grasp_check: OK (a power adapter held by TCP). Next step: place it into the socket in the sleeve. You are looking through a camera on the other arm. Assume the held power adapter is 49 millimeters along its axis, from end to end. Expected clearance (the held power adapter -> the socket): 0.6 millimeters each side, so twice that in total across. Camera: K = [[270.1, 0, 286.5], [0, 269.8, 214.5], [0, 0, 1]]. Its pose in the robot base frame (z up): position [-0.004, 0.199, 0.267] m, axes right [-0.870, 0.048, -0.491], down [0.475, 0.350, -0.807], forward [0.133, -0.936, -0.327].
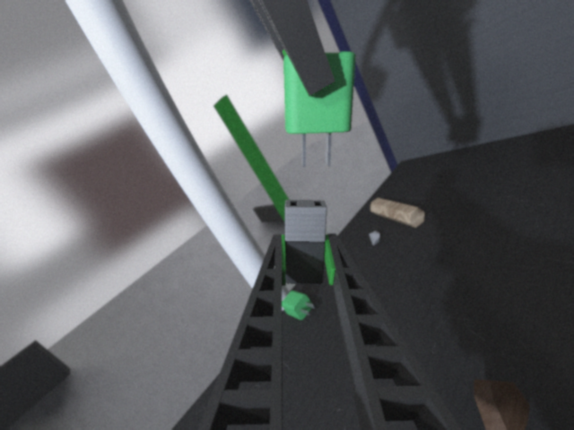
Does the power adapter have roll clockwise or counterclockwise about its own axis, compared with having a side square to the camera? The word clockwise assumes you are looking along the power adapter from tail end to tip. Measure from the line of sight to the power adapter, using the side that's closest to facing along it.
Counterclockwise
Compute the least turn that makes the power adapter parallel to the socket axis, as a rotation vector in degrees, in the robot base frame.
[2, -2, 1]
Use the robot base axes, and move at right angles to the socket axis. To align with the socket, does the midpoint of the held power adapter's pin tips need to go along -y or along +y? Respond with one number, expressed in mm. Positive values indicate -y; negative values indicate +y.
-6
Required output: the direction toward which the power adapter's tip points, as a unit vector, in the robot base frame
[0.46, -0.04, -0.88]
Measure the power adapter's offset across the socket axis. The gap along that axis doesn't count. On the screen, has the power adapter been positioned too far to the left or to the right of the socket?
It has been positioned too far to the right.
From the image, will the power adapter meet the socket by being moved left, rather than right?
Yes
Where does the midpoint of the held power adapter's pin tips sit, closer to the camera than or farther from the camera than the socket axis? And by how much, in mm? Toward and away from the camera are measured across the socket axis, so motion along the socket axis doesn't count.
7 mm farther
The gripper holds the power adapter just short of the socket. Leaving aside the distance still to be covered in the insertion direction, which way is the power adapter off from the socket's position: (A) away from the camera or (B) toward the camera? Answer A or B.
A
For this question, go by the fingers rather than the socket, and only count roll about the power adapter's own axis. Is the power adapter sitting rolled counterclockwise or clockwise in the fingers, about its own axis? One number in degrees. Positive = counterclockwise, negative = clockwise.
4
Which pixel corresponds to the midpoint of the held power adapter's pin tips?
x=315, y=165
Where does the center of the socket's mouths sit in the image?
x=305, y=203
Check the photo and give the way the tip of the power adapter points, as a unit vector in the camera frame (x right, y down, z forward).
[0.03, 0.92, 0.39]
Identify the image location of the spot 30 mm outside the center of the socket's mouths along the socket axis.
x=307, y=144
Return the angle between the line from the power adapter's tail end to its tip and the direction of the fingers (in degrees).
27
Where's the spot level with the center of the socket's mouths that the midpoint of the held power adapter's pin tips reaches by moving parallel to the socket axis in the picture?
x=314, y=199
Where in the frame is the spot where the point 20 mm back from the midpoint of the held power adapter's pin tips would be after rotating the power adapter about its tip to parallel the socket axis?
x=317, y=125
